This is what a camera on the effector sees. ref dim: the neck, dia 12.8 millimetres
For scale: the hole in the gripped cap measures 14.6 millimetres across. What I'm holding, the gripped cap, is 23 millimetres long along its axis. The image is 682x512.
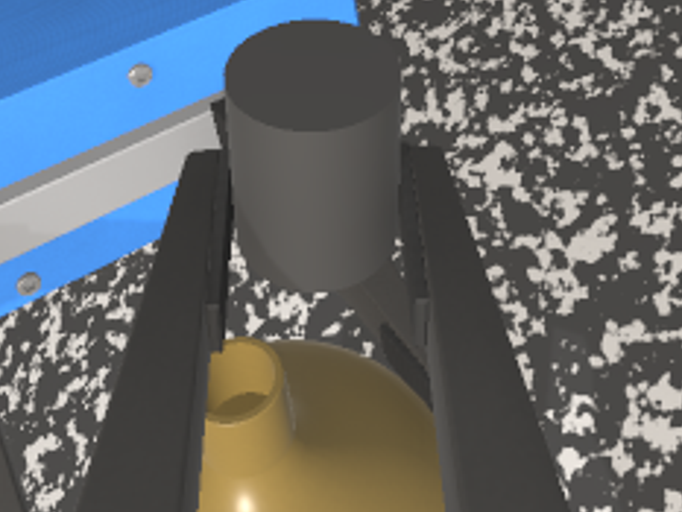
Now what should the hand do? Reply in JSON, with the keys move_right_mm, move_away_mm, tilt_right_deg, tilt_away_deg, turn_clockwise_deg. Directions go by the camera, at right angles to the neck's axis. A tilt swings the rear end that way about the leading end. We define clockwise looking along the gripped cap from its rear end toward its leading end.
{"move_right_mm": -13.4, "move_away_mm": -0.6, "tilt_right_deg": -6, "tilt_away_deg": 2, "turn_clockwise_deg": 0}
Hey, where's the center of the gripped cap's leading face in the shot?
[316, 228]
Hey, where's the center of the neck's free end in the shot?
[233, 378]
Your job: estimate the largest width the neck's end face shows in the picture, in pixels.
105 px
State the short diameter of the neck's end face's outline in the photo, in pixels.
86 px
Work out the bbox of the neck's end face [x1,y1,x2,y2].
[183, 335, 283, 425]
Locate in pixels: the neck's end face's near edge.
[240, 423]
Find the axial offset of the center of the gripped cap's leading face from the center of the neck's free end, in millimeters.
21.3 mm
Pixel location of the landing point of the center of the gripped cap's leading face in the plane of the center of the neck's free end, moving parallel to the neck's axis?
[336, 347]
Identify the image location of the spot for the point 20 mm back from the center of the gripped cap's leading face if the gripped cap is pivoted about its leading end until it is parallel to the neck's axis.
[294, 96]
